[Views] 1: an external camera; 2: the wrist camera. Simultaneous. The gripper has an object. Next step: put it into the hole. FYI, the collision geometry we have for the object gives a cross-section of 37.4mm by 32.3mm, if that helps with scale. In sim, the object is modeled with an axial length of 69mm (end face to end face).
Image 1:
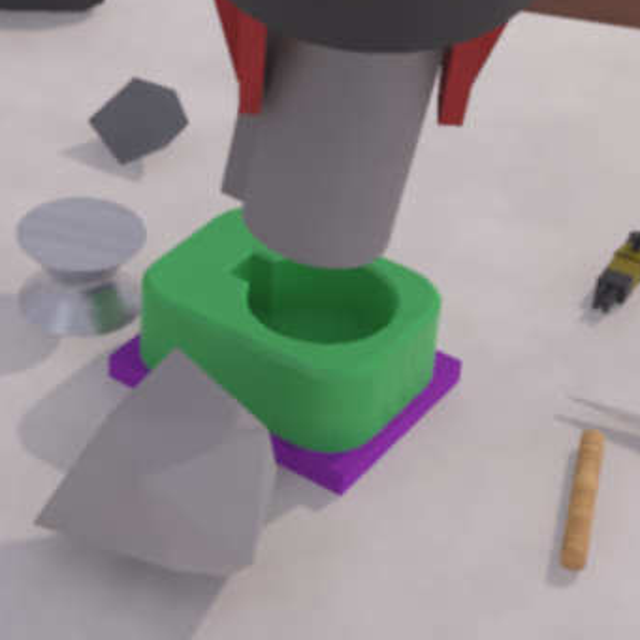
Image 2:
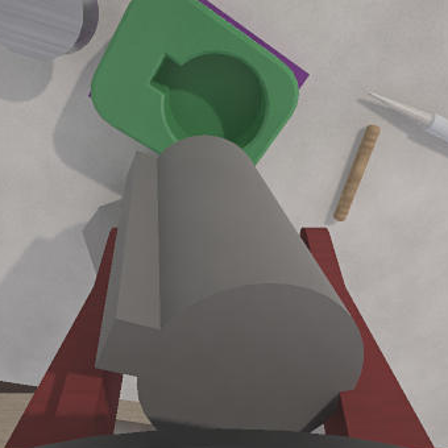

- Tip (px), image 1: [315, 222]
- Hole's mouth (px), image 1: [320, 295]
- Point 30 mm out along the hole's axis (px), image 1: [329, 186]
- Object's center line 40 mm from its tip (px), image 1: [357, 62]
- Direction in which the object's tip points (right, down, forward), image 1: [-0.14, 0.83, 0.55]
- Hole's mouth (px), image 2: [214, 108]
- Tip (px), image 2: [203, 190]
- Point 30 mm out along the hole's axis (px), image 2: [213, 131]
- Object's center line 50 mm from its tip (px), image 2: [231, 296]
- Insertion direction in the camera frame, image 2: [0.00, -0.44, 0.90]
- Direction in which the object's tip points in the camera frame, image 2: [-0.14, -0.43, 0.89]
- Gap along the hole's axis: 31.3 mm
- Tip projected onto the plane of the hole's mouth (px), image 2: [206, 156]
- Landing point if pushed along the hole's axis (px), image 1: [305, 339]
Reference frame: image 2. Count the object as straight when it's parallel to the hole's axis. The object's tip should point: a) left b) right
b
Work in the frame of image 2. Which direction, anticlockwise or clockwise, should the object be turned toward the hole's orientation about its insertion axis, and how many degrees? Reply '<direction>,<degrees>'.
clockwise,8
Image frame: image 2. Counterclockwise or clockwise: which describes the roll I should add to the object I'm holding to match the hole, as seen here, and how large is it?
Clockwise, 8°.
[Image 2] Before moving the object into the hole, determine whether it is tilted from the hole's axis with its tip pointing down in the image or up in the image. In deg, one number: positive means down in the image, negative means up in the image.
0
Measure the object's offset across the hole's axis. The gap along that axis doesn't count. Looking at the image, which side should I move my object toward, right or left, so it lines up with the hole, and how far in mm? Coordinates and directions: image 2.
Right, 3.2 mm
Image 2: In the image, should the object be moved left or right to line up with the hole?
Right
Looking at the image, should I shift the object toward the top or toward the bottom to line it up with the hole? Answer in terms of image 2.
Shift it toward the top of the image.
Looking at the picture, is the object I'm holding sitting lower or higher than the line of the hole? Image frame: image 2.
lower
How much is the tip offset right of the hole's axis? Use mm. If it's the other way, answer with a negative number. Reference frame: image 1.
-2.4
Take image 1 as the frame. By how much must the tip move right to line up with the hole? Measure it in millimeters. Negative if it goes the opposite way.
2.4
